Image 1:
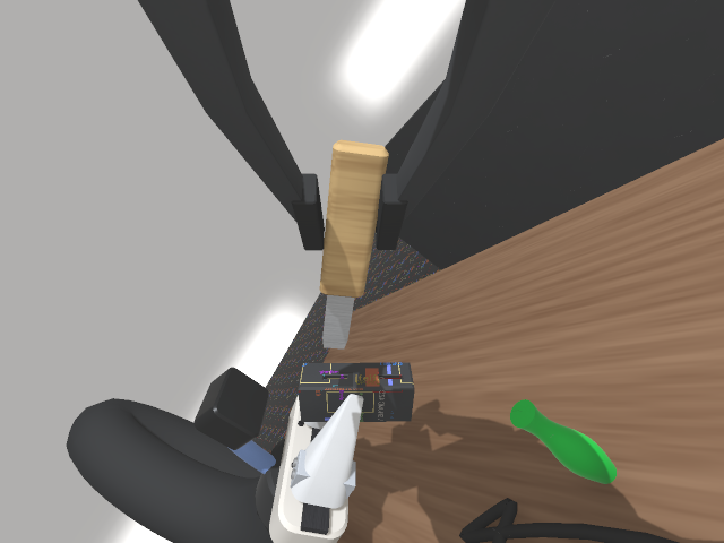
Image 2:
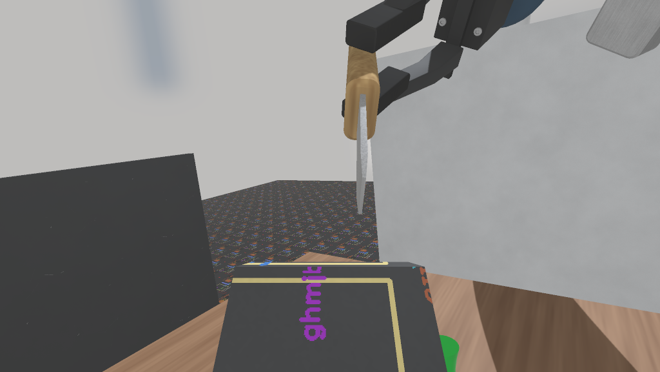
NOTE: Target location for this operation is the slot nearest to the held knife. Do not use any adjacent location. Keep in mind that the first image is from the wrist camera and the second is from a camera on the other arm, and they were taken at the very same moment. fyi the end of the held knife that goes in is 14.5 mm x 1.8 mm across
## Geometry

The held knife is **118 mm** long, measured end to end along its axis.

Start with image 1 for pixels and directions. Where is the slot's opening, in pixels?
[335, 376]
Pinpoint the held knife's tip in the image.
[333, 347]
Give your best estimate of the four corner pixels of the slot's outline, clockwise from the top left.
[323, 375], [347, 375], [347, 378], [322, 378]
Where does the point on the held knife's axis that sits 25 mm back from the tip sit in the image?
[338, 316]
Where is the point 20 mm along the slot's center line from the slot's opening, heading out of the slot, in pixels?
[334, 353]
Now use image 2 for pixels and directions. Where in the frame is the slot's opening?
[342, 321]
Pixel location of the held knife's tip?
[362, 196]
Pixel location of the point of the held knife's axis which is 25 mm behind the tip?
[361, 141]
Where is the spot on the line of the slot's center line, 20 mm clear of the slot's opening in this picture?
[339, 229]
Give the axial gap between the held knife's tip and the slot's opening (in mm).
29.8 mm
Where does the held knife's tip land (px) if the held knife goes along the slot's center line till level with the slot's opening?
[372, 322]
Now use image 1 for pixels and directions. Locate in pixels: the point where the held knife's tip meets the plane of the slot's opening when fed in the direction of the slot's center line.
[335, 383]
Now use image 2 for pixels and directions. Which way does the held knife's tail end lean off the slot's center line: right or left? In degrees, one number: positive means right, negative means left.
3
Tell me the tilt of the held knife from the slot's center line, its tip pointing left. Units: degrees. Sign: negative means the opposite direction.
3
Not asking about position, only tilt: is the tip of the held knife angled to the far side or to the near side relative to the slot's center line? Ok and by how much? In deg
Near side, 8°
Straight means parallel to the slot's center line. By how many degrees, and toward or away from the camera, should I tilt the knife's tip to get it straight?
8 degrees, away from the camera.
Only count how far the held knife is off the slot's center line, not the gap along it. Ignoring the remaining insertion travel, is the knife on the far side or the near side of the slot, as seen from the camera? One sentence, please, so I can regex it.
It is on the far side.
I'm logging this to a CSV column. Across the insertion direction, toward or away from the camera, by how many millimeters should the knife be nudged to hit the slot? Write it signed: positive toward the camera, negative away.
0.7
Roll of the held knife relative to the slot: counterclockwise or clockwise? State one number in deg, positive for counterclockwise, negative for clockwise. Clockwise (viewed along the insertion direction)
1
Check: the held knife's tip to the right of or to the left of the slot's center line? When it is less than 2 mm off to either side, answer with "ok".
Right
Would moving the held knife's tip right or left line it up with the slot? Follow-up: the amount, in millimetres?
Left, 5.5 mm
